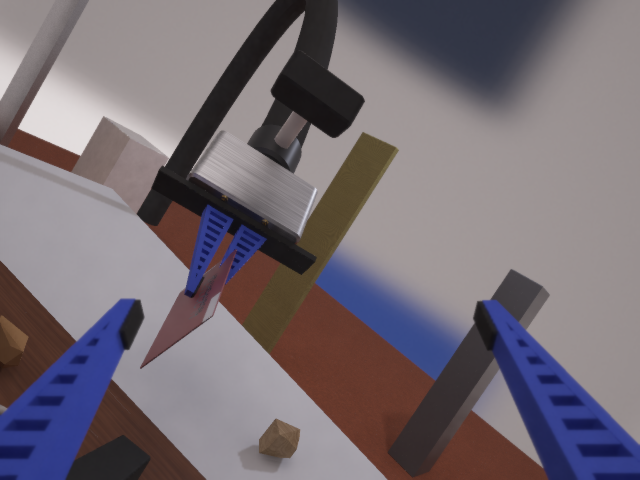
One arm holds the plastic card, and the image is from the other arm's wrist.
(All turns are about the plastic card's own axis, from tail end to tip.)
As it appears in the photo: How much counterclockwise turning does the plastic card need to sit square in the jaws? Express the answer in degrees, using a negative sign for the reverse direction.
18.5
